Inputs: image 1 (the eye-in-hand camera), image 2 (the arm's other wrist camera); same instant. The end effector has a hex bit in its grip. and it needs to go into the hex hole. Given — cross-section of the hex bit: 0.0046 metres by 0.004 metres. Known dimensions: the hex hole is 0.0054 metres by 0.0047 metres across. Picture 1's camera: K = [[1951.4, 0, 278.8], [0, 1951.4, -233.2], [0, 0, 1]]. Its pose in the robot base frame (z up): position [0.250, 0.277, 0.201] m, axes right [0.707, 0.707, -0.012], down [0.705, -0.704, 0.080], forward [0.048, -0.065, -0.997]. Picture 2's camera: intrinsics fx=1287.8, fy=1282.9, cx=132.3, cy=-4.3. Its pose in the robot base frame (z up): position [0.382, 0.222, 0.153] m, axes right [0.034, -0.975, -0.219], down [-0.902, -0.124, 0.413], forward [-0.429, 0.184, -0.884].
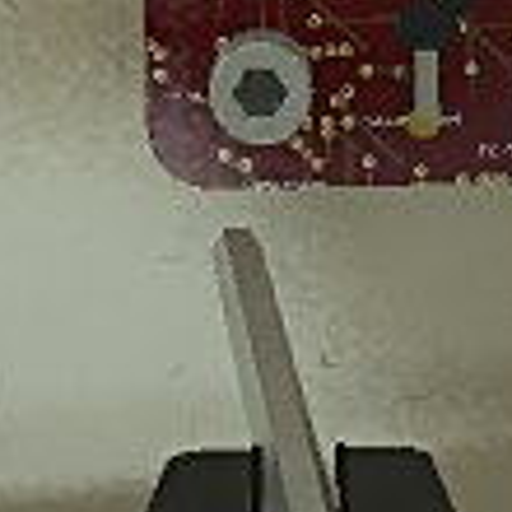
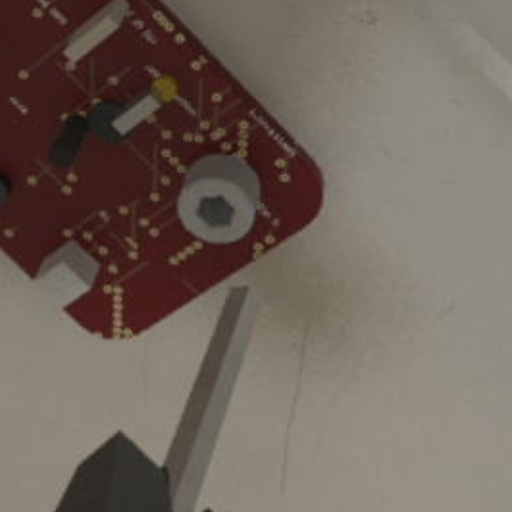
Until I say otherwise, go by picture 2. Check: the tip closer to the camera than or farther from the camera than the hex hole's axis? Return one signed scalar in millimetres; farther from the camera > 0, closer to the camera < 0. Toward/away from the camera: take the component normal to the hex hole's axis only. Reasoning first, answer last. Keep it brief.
Picture 2: tip at (244, 300), hex hole at (215, 212)
Picture 1: tip at (235, 248), hex hole at (260, 94)
Let g be the gap along the axis, d the offset away from picture 2's camera, and s the offset to the right in picture 2
s ≈ 6.2 mm
In picture 2 it looks 8.7 mm out along the axis: 0.58 g + 0.82 d - 0.02 s = 8.7
In picture 1 it looks 13.5 mm out along the axis: 0.24 g - 0.72 d + 0.65 s = 13.5
Solving: g = 23.0 mm, d = -5.5 mm
Answer: -5.5
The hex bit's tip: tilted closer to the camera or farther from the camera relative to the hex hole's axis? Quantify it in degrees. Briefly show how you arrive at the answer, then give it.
If it were straight, the hex bit would be seen about 39° from end-on
It's seen about 31° from end-on
Its rear end leans 39 - 31 = 8° closer to the camera, so its tip points farther from the camera
Answer: Farther, 8 deg
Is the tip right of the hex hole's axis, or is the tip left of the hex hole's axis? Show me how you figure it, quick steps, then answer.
Tip at (244, 300), hex hole at (215, 212)
Gap along the axis ≈ 23.0 mm
Pushed straight in, it lands at (268, 192)
Its miss has a component of 46.9 px right
Scale that way ≈ 7.56 px/mm
Offset = 46.9 / 7.56 = 6.2 mm
Answer: Right
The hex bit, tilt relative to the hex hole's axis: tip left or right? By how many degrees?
Right, 4 deg
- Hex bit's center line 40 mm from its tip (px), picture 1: (293, 476)
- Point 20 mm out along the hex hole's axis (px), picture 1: (256, 149)
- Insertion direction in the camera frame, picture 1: [0.01, -0.08, 1.00]
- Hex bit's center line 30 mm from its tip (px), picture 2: (188, 456)
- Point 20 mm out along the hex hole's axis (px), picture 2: (188, 305)
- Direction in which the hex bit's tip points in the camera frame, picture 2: [0.25, -0.27, 0.93]
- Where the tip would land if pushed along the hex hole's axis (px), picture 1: (243, 173)
